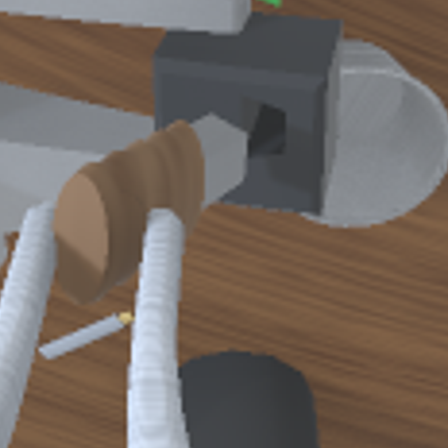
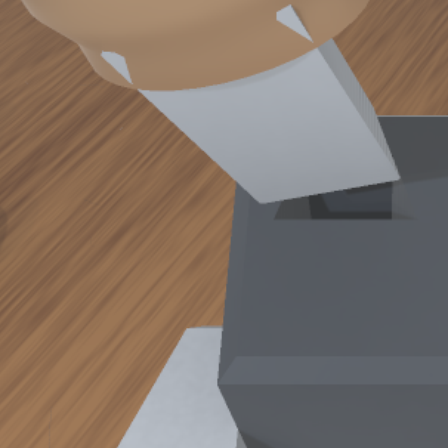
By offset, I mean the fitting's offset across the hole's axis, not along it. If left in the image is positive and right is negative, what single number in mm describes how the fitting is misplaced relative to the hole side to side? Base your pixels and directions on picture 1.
+3.5 mm

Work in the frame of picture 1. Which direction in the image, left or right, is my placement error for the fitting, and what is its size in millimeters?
Left, 3.5 mm

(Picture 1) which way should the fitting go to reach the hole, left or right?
right

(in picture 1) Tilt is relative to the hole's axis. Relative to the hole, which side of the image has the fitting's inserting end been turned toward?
Right

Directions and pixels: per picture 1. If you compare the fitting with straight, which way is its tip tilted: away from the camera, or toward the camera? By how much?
Away from the camera, 14 degrees
